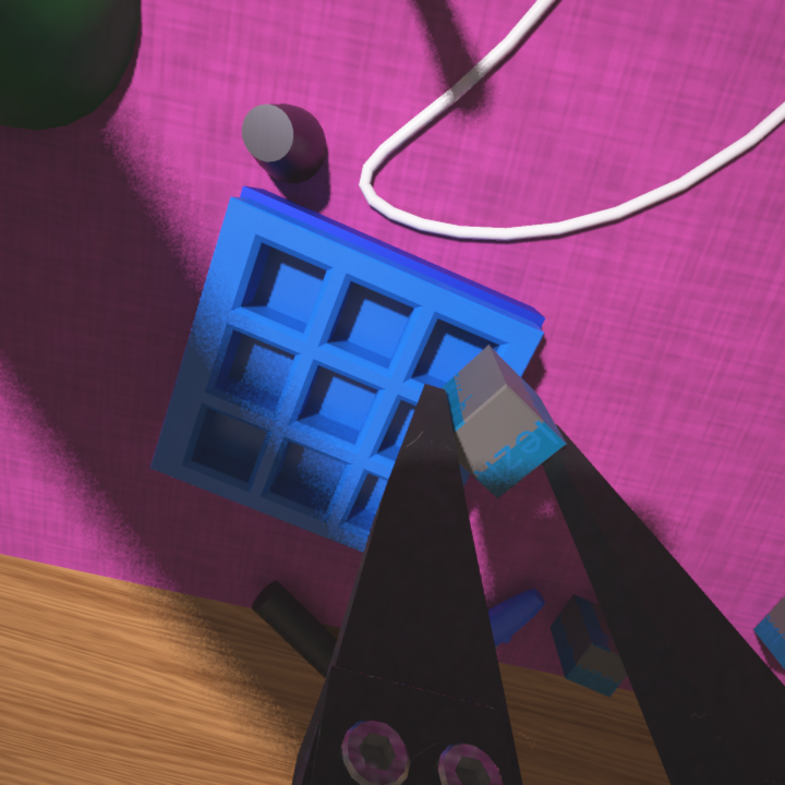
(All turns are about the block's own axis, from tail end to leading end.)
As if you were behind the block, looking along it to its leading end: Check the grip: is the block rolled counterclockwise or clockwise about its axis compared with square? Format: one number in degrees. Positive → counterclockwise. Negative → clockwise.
-27

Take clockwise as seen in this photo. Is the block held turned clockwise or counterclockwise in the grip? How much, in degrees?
Clockwise, 27°
